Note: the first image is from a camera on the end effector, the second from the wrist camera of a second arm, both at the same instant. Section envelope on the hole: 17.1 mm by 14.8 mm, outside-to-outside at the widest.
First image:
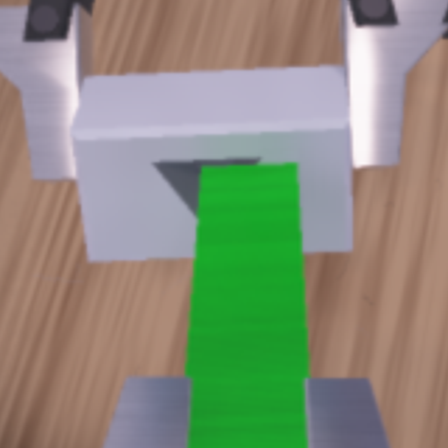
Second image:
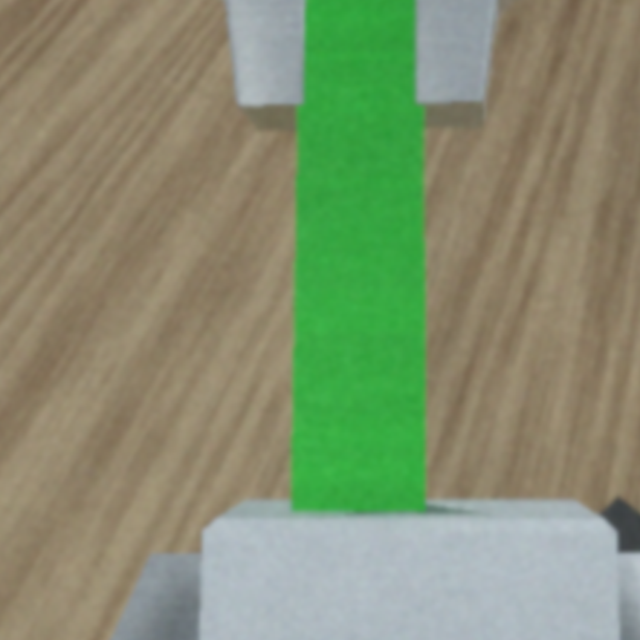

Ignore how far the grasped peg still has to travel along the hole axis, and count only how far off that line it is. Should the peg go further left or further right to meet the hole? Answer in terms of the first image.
left

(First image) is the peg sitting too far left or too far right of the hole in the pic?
too far right
